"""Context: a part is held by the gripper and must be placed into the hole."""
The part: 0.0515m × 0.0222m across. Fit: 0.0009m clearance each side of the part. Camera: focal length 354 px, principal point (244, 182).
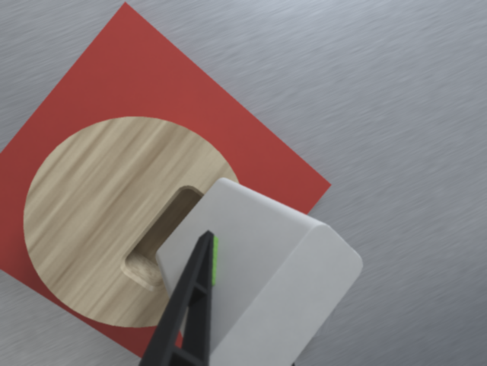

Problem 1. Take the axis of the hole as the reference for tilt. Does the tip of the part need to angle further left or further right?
Further right
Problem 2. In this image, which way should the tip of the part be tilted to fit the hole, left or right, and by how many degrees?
Right, 11 degrees
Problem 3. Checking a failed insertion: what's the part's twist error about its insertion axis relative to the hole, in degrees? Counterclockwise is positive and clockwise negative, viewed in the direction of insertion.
-2°
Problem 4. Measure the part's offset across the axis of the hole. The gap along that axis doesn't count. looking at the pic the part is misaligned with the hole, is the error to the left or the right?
to the right
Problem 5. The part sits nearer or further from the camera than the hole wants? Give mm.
Nearer, 8.0 mm.
